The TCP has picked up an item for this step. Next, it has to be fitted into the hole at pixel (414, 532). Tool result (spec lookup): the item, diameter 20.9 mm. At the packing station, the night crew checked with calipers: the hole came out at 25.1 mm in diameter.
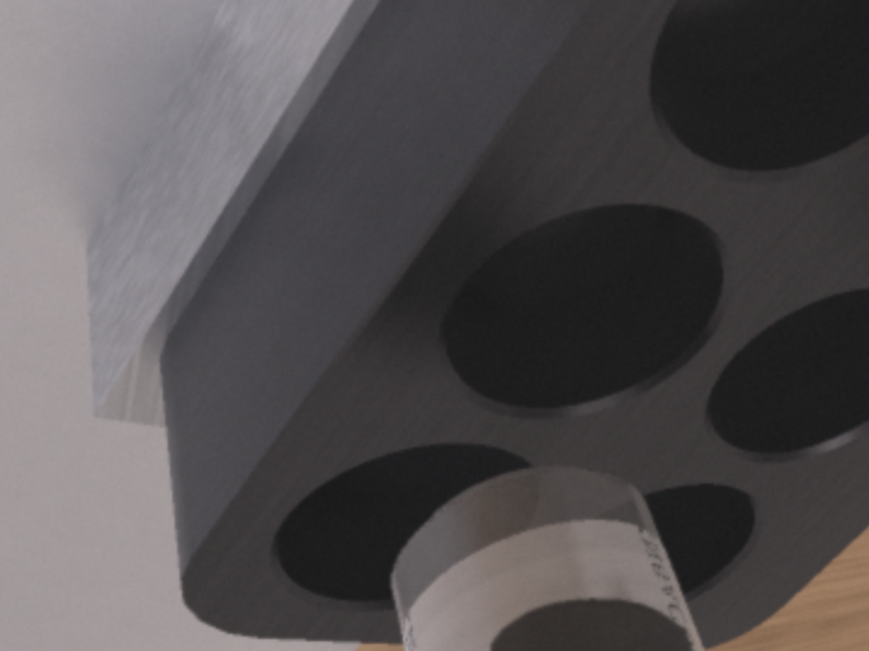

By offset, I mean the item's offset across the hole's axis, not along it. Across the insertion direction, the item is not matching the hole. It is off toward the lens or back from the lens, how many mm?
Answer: Toward the lens, 17.3 mm.
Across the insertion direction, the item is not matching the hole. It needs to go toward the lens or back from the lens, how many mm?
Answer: Back from the lens, 17.3 mm.
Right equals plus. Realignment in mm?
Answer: -8.5 mm
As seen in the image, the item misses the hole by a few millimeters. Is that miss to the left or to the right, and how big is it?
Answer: To the right, 8.5 mm
